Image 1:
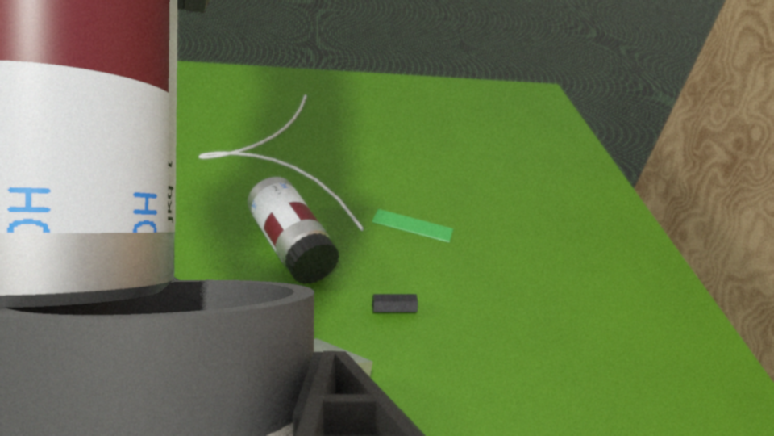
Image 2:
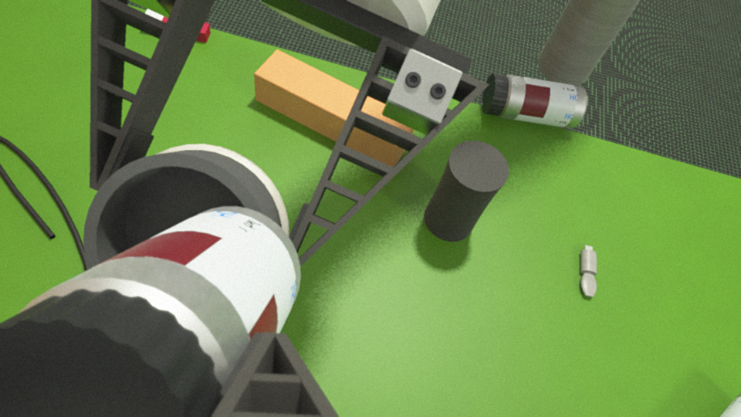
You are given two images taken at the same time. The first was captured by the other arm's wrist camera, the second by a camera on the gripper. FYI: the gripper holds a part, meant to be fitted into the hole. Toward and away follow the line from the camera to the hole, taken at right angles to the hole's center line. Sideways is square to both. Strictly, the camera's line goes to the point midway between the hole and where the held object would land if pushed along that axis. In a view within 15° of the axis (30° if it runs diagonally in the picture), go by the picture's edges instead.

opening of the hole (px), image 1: (161, 294)
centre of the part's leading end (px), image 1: (58, 293)
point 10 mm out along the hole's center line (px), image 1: (161, 236)
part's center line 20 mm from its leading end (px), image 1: (59, 176)
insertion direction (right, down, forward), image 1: [0.00, 1.00, -0.02]
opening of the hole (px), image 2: (176, 247)
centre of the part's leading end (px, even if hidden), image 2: (235, 270)
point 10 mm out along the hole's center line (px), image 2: (162, 256)
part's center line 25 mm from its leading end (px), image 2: (206, 300)
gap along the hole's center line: 0 mm
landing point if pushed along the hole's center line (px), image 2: (235, 270)
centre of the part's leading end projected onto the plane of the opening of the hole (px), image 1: (58, 294)

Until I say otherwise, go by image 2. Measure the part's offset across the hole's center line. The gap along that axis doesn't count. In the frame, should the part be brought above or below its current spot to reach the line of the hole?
Above

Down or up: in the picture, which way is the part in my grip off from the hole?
down

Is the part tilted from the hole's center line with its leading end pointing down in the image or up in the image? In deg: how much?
0°
